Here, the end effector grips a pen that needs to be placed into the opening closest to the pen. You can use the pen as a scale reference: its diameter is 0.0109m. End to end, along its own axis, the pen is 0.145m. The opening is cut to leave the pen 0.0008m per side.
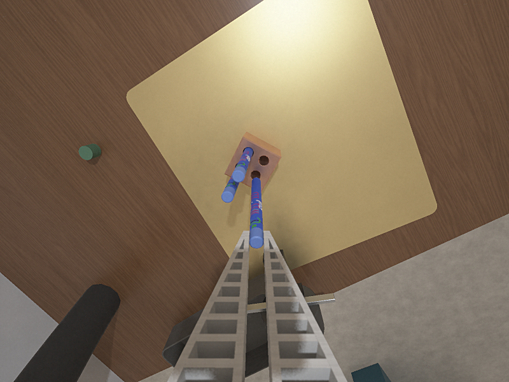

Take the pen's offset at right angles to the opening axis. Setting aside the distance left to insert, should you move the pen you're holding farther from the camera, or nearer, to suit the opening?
Nearer

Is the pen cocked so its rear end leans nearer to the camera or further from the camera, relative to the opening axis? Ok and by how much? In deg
further, 2°

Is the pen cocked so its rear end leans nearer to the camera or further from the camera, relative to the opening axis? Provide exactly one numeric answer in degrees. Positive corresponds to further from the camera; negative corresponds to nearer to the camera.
2

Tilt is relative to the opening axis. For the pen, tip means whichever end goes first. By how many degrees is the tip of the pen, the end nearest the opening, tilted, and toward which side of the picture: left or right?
4° to the left

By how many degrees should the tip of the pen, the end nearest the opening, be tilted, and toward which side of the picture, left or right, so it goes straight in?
4° to the right
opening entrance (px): (255, 175)
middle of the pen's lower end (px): (256, 177)
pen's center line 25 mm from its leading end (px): (256, 184)
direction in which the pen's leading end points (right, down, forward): [0.01, -0.39, 0.92]
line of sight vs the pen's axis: 20°
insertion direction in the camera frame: [0.07, -0.34, 0.94]
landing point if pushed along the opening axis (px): (256, 177)
